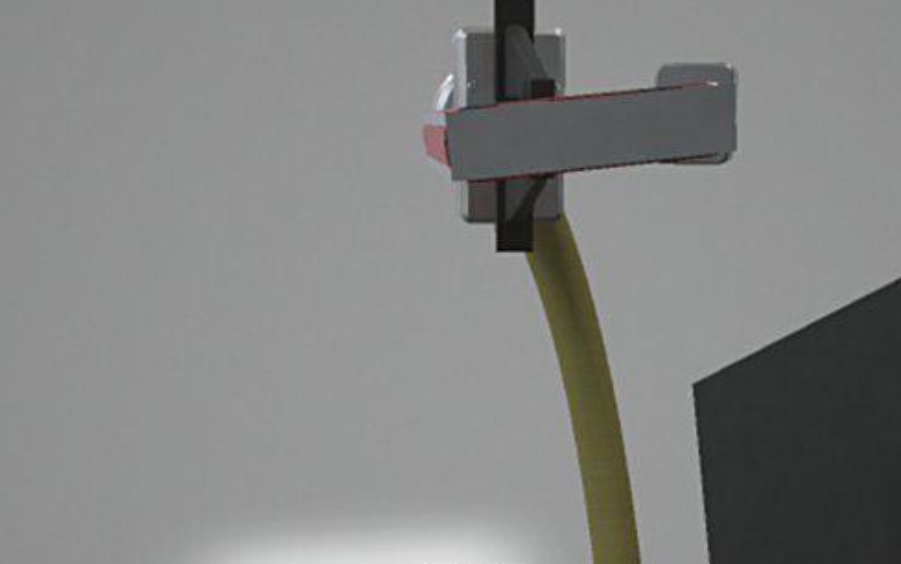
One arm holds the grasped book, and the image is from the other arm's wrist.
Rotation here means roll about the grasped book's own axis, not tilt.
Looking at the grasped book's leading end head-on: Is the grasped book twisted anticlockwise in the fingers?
yes
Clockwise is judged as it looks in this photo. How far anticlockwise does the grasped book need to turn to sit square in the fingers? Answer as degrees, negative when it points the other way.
-5
